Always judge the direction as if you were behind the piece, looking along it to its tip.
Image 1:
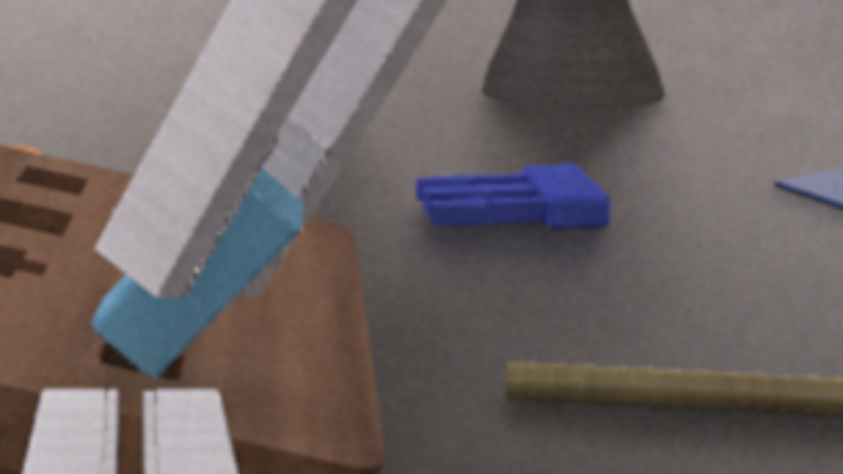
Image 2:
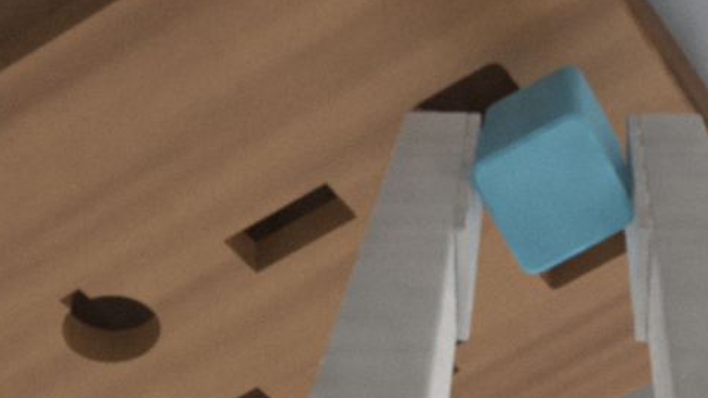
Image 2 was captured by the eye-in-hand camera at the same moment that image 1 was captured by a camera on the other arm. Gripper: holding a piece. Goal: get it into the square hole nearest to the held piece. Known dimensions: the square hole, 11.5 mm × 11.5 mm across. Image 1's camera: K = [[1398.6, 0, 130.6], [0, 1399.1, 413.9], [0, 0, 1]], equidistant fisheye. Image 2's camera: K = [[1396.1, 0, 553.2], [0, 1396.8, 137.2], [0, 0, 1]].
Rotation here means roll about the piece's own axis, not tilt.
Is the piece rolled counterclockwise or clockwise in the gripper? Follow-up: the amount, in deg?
Counterclockwise, 29°

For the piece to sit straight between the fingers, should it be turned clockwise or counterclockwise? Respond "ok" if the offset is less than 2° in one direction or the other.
Clockwise
